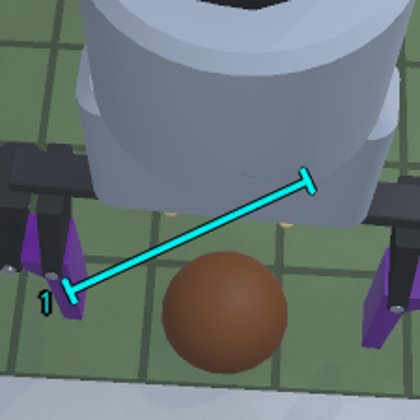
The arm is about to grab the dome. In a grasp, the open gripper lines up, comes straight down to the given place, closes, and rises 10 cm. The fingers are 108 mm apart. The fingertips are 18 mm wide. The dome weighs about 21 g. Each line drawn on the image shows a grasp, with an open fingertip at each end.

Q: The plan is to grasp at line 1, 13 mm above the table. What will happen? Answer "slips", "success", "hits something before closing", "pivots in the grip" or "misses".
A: misses
